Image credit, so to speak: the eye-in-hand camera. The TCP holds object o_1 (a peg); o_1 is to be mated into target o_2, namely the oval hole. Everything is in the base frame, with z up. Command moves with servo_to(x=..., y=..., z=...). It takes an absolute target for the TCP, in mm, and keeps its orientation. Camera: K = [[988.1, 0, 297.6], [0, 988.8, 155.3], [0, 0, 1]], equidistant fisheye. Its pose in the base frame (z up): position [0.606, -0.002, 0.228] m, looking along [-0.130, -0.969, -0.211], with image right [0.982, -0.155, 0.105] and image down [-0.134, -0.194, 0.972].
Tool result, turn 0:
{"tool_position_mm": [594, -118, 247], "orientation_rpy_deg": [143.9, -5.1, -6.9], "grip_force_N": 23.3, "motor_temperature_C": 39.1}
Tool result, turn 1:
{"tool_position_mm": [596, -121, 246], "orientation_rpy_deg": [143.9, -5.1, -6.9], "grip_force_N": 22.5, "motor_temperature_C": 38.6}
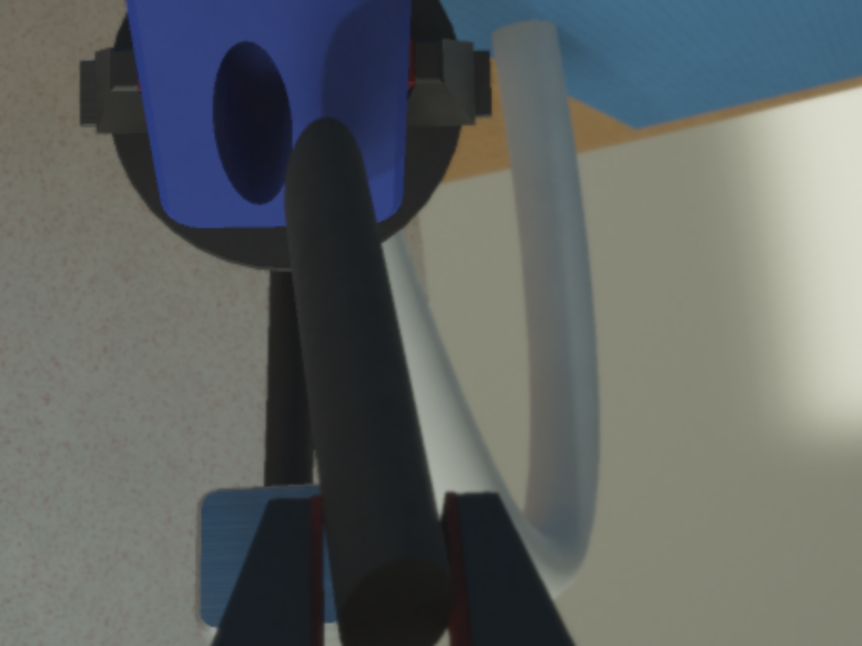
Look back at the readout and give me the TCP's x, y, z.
[596, -121, 246]

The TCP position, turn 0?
[594, -118, 247]

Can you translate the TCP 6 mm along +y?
servo_to(x=596, y=-115, z=246)

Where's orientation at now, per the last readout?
[143.9, -5.1, -6.9]

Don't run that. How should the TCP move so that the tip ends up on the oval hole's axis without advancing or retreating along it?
servo_to(x=584, y=-119, z=245)
